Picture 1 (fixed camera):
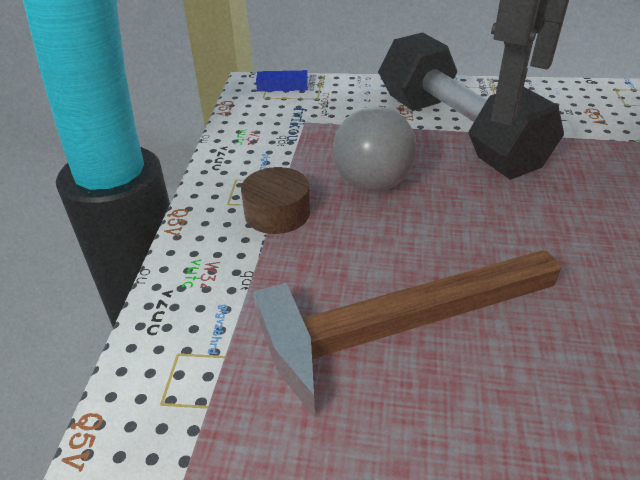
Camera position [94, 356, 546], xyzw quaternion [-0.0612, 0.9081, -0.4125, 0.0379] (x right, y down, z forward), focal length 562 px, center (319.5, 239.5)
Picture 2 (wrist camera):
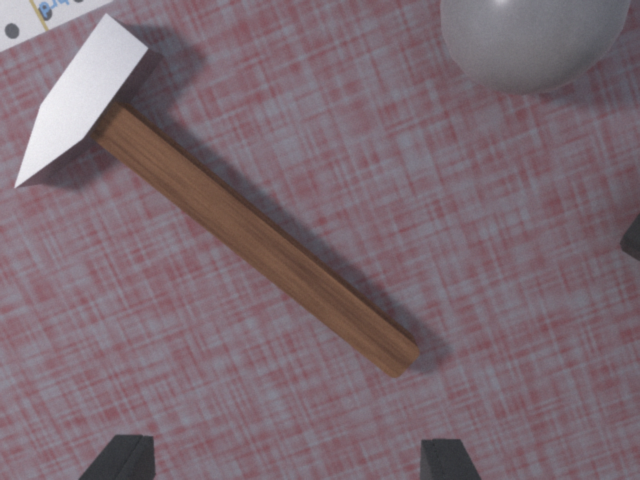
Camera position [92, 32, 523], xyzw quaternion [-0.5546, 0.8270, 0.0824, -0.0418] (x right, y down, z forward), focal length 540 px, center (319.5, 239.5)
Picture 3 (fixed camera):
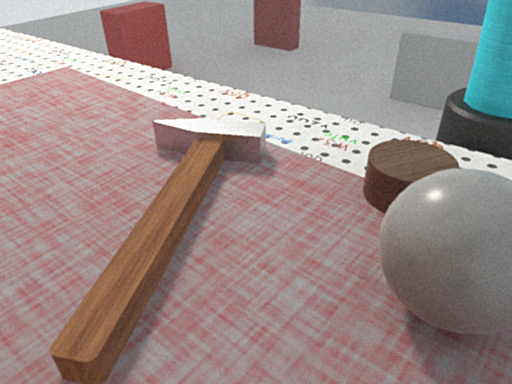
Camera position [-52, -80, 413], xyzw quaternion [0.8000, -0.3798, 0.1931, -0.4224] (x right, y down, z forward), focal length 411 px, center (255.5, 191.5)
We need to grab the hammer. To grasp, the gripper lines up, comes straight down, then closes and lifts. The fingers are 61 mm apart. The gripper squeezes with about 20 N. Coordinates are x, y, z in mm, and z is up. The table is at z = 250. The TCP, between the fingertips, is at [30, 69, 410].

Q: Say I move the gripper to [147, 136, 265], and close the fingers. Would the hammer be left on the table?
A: No

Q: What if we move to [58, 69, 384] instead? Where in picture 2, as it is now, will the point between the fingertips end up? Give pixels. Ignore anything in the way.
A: [254, 313]

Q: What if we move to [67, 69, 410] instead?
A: [220, 314]

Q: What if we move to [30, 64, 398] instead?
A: [310, 422]
